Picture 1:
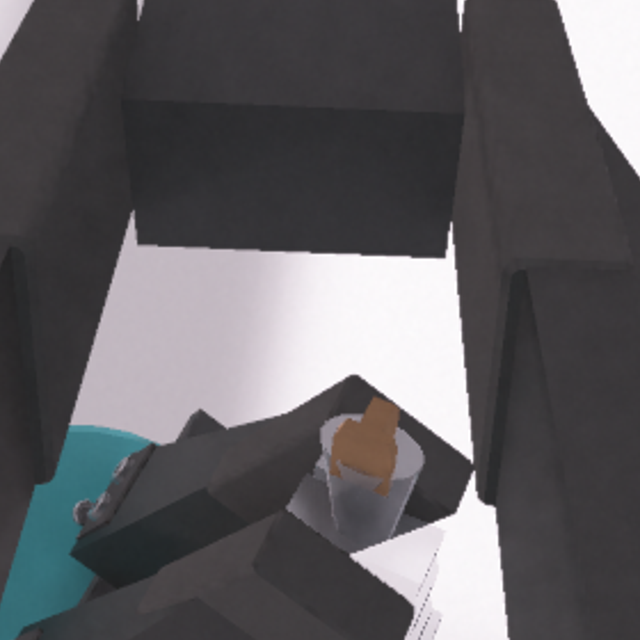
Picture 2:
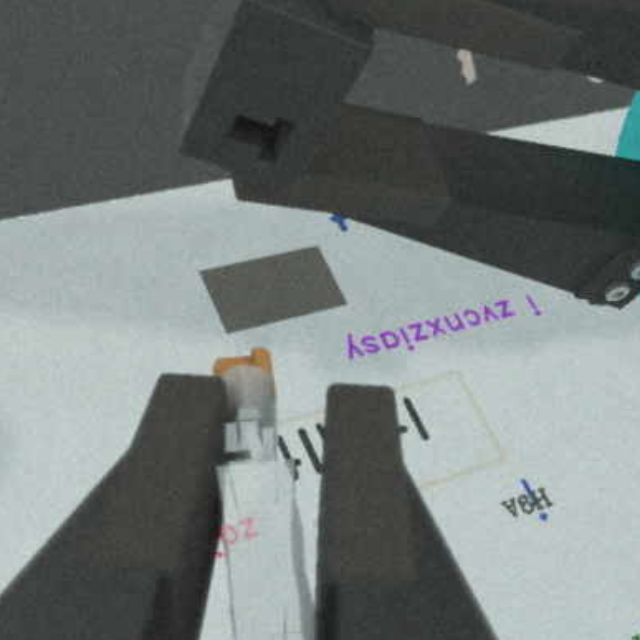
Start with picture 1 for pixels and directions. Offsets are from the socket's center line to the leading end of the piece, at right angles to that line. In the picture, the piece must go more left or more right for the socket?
More left

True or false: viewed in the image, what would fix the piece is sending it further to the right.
False

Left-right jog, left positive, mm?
3.7 mm

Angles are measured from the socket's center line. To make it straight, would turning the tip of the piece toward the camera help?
Yes

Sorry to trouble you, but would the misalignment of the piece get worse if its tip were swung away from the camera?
Yes
